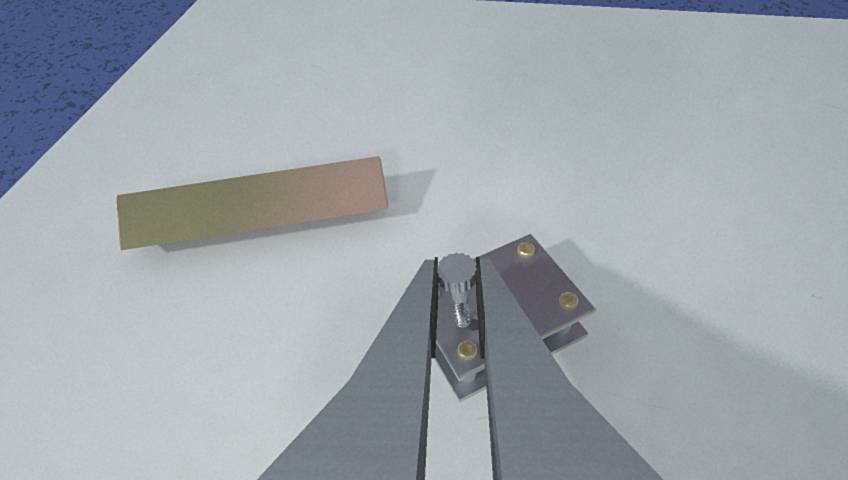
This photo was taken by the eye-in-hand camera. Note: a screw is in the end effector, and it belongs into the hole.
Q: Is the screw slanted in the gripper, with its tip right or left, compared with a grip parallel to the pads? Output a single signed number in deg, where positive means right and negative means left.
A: 4

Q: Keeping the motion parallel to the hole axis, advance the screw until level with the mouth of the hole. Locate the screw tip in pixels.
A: [463, 326]

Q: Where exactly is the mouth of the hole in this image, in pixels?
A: [473, 322]

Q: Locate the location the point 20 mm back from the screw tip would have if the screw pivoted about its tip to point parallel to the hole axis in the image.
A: [463, 276]

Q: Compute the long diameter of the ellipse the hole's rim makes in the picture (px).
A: 18 px

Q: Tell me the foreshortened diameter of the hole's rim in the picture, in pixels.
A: 16 px

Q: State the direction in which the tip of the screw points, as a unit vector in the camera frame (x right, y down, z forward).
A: [0.12, 0.68, 0.73]

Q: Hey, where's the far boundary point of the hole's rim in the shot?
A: [473, 315]

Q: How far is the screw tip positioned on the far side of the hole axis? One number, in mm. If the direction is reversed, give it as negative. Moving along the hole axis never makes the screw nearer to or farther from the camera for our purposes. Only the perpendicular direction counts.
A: -1

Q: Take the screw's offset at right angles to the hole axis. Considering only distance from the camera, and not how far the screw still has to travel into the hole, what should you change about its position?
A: Move it farther from the camera

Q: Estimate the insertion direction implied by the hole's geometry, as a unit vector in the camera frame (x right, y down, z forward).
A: [0.05, 0.65, 0.76]

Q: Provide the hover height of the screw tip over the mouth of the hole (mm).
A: 2 mm

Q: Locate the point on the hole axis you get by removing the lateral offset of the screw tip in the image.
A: [473, 318]

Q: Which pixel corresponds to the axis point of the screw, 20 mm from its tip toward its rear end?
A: [457, 274]

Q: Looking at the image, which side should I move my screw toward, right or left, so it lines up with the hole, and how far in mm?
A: Right, 3 mm

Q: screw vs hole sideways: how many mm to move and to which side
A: 3 mm, right

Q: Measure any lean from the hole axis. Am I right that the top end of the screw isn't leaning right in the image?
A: Yes

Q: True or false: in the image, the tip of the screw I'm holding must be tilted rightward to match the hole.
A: False

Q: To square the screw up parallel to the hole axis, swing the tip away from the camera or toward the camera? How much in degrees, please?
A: away, 2°

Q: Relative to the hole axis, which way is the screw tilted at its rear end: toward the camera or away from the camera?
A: away
